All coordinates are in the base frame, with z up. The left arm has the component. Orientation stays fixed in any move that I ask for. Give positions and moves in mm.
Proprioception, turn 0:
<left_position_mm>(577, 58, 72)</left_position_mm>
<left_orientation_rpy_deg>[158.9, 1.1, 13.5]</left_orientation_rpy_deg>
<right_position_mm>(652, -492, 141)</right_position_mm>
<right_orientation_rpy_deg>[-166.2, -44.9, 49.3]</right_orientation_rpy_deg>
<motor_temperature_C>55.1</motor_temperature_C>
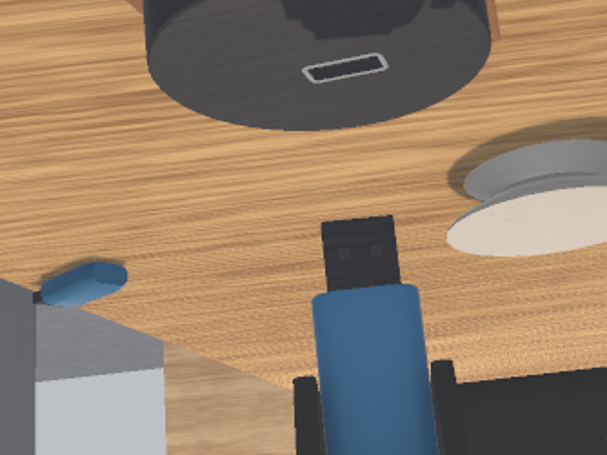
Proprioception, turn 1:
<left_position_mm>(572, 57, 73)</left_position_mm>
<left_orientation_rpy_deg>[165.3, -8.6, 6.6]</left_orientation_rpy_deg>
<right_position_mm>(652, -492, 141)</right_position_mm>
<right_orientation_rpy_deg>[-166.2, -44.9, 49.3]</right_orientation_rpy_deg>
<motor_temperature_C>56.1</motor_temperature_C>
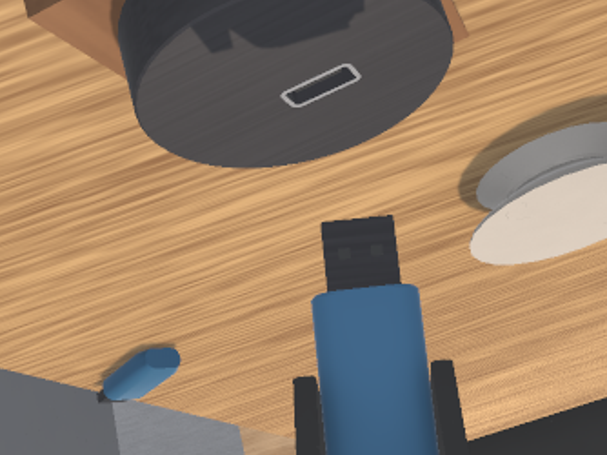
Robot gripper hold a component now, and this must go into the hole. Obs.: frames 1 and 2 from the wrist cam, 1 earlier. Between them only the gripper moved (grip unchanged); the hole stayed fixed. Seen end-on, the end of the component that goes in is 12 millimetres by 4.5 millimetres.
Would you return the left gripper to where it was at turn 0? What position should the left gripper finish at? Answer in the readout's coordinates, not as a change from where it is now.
(577, 58, 72)
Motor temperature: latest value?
56.1 C
